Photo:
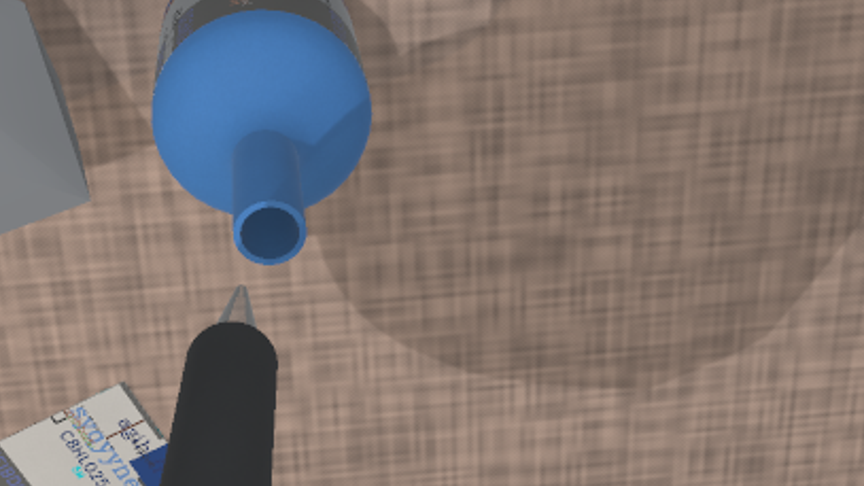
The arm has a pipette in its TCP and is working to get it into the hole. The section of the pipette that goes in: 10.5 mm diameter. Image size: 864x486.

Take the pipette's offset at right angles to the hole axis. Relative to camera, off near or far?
Far

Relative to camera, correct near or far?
Near

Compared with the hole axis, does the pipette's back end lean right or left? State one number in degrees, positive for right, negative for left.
-3.3

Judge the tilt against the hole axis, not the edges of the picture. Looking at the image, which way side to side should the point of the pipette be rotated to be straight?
Left

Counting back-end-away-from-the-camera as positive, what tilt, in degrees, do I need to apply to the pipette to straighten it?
9.8 degrees

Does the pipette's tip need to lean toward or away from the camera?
It needs to lean toward the camera.
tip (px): (241, 290)
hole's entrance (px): (269, 233)
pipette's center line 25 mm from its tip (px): (233, 350)
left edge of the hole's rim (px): (240, 234)
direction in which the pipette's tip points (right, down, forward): [0.00, -0.21, 0.98]
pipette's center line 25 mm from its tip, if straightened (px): (243, 373)
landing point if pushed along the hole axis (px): (241, 271)
